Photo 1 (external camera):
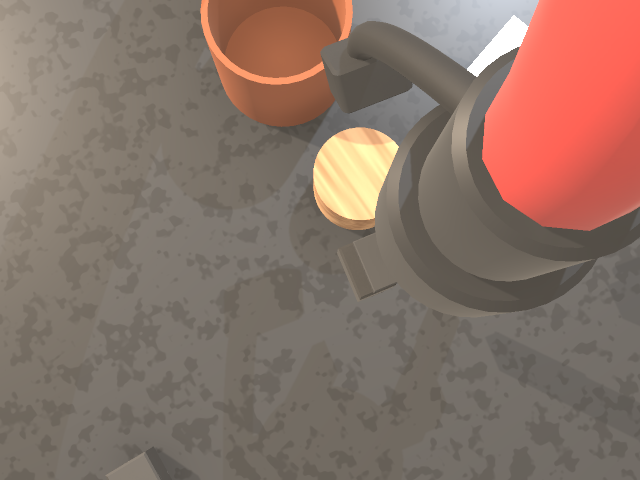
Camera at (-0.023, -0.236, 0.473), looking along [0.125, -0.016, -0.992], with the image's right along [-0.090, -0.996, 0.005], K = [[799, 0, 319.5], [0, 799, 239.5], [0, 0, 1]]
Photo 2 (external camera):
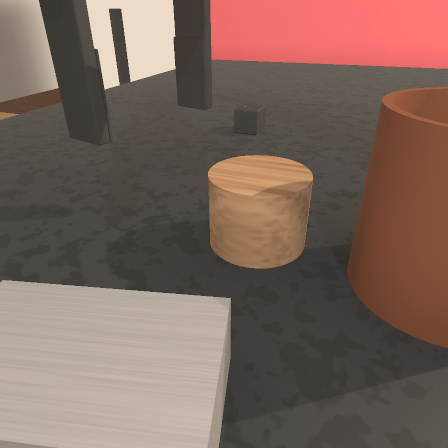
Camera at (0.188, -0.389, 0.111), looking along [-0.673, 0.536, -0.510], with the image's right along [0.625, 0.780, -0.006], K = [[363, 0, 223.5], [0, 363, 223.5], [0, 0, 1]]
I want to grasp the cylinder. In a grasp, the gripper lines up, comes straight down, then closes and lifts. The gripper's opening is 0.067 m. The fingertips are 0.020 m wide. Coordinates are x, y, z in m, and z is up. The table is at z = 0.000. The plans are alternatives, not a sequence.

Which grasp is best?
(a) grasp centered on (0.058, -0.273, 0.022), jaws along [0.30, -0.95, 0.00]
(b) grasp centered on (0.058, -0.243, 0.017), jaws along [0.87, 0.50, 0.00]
(a)
